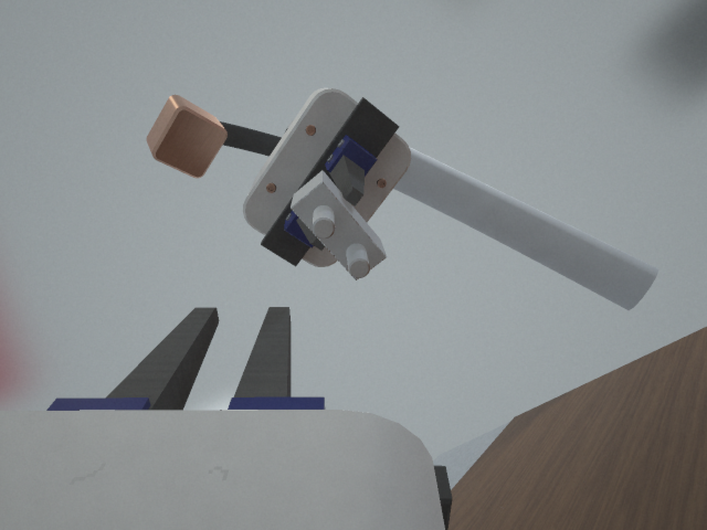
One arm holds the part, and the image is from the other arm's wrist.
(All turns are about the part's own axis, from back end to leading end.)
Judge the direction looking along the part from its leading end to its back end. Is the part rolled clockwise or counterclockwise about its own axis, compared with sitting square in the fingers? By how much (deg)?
Clockwise, 14°

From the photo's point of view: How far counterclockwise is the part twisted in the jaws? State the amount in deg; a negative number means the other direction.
-14
